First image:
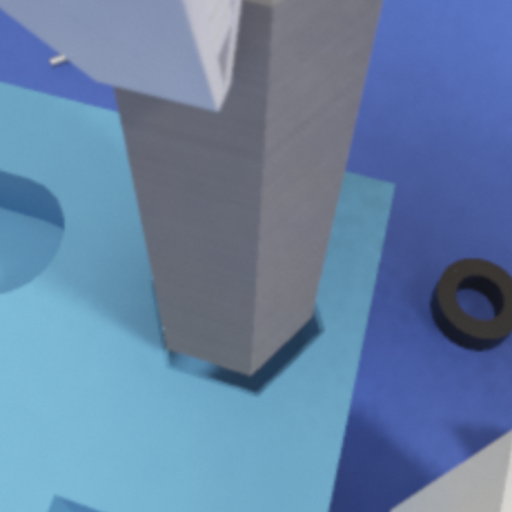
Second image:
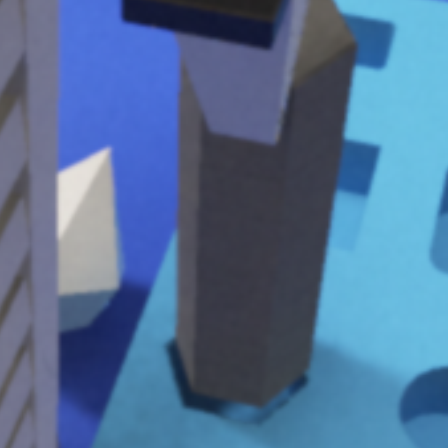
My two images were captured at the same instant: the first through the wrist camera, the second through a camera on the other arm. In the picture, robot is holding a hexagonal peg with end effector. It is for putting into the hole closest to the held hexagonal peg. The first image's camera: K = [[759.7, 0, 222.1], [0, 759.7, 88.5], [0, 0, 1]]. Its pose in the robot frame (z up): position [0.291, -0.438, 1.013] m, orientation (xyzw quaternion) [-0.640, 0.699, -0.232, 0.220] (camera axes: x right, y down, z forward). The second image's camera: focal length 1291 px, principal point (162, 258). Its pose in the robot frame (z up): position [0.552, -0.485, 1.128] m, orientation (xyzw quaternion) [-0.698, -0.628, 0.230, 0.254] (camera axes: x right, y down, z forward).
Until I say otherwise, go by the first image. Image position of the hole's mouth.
(235, 303)

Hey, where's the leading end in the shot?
(230, 294)

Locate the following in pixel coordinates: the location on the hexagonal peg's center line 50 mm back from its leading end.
(230, 177)

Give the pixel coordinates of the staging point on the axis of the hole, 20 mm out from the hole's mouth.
(235, 266)

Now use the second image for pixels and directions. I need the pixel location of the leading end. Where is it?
(241, 354)

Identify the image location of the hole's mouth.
(237, 362)

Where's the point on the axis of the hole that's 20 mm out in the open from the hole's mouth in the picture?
(240, 317)

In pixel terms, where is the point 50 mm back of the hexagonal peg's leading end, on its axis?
(251, 228)

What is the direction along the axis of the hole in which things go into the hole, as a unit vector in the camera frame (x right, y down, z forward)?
[0.00, 0.64, 0.76]

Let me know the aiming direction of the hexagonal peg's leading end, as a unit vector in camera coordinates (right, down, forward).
[0.00, 0.65, 0.76]

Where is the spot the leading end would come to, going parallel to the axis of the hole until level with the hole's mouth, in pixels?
(241, 364)

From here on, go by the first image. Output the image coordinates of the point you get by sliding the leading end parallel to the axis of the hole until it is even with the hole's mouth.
(231, 302)

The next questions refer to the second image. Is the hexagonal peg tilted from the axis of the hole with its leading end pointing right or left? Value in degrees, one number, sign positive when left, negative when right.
0.0

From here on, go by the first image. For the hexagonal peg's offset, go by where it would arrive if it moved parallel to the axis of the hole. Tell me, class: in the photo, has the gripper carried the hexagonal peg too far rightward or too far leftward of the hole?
It has carried it too far leftward.
